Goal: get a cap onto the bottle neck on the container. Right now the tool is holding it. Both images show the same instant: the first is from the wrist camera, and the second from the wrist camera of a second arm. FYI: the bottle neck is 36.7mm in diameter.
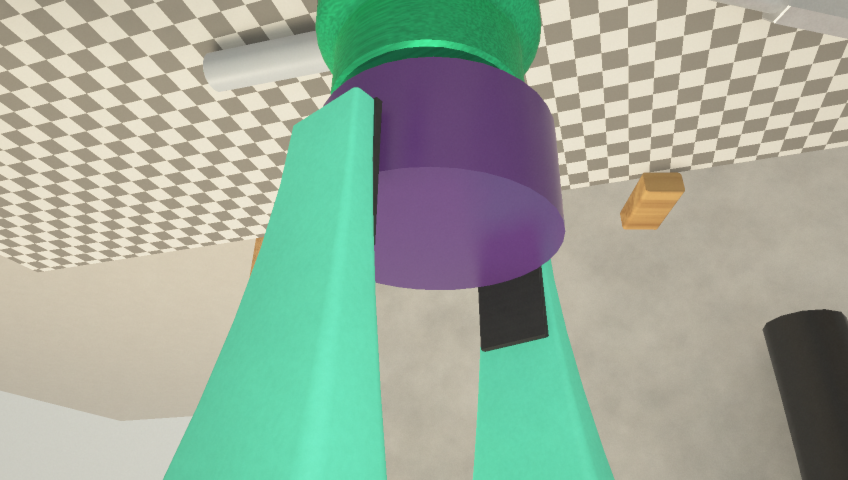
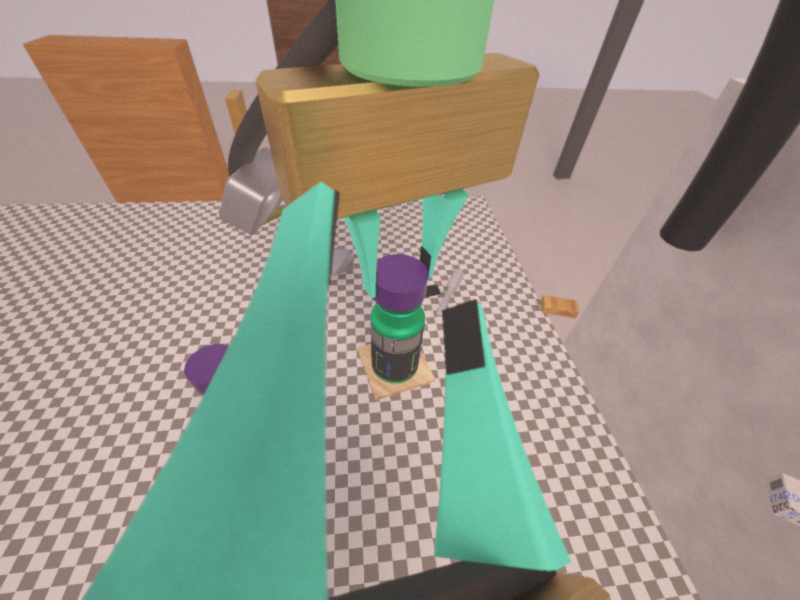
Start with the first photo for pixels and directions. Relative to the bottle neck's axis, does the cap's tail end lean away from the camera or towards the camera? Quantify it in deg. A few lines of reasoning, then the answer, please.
If it were straight, the cap would be seen about 52° from end-on
It's seen about 53° from end-on
Its tail end leans 53 - 52 = 1° away from the camera, so its leading end points towards the camera
Final answer: away, 1 degree
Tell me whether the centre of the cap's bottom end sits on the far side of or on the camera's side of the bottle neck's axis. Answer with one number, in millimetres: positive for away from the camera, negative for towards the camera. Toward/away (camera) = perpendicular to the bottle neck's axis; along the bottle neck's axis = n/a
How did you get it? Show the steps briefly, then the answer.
The first photo: leading end at (435, 142), bottle neck at (428, 118)
The second photo: leading end at (398, 291), bottle neck at (399, 298)
Let g be the gap along the axis, d the offset away from the first photo's camera, and s the offset to the right in the first photo
s ≈ 1.5 mm
In the first photo it looks 4.3 mm out along the axis: 0.76 g + 0.65 d - 0.01 s = 4.3
In the second photo it looks -0.9 mm across the axis (right is positive): 0.99 d + 0.14 s = -0.9
Solving: g = 6.6 mm, d = -1.1 mm
Final answer: -1.1
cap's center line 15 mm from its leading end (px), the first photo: (434, 214)
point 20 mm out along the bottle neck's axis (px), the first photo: (427, 209)
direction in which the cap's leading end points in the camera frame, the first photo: [0.02, -0.89, 0.46]
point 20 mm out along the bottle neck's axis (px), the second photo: (400, 280)
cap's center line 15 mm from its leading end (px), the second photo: (399, 277)
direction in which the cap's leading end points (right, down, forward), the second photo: [-0.06, 0.68, 0.73]
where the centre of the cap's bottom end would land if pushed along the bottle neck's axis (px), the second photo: (398, 297)
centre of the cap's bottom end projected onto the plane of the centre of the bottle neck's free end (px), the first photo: (435, 114)
